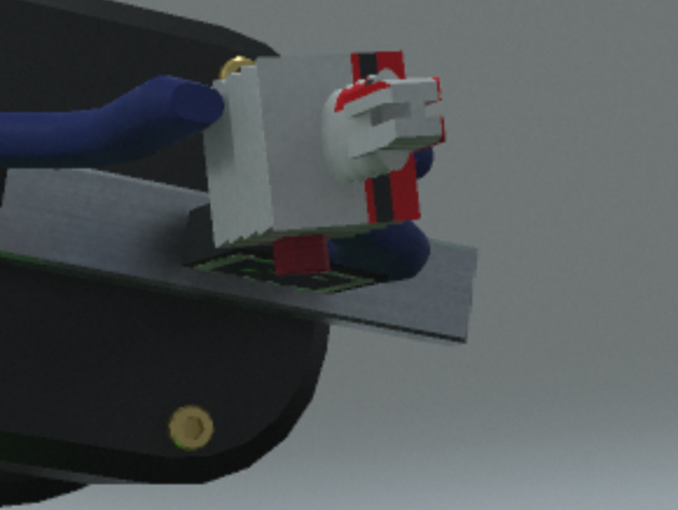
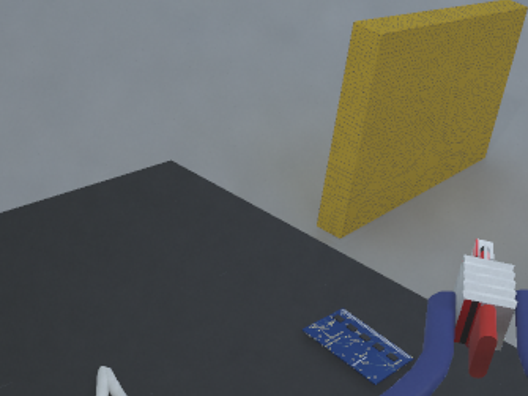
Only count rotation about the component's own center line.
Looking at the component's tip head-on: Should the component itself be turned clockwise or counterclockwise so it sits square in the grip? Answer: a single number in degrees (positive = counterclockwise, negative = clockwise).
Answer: -15
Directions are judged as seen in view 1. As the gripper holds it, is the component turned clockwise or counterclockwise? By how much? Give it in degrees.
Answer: Counterclockwise, 15°
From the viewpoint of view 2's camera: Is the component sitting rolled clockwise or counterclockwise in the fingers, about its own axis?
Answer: Clockwise
